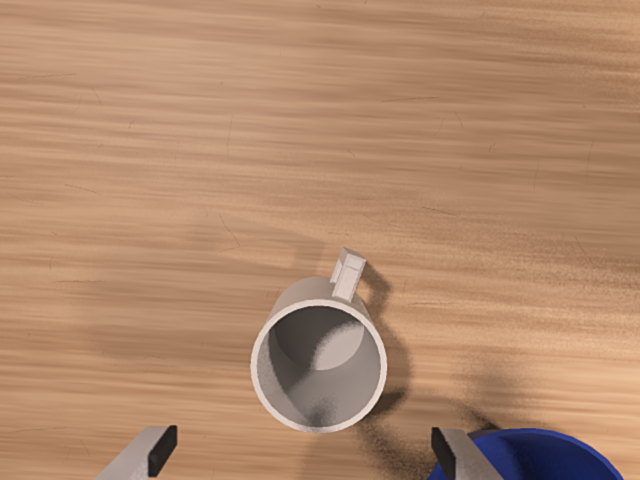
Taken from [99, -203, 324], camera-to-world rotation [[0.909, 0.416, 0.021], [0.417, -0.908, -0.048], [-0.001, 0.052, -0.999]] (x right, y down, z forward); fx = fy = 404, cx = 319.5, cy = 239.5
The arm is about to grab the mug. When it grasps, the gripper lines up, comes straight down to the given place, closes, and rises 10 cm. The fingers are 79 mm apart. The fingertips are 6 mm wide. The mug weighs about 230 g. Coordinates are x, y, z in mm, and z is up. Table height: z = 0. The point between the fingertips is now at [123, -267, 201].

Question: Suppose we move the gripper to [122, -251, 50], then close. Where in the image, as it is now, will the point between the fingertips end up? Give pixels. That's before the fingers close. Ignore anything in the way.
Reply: [322, 296]

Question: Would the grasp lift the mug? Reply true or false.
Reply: true

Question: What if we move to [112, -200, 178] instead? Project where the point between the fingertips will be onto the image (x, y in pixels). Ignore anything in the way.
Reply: [357, 225]

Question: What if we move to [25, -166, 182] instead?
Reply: [167, 28]

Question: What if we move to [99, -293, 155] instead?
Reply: [232, 409]

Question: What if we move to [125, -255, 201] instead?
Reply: [327, 404]

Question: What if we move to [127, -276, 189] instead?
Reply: [306, 445]

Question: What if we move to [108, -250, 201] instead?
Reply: [283, 369]

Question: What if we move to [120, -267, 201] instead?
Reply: [296, 431]
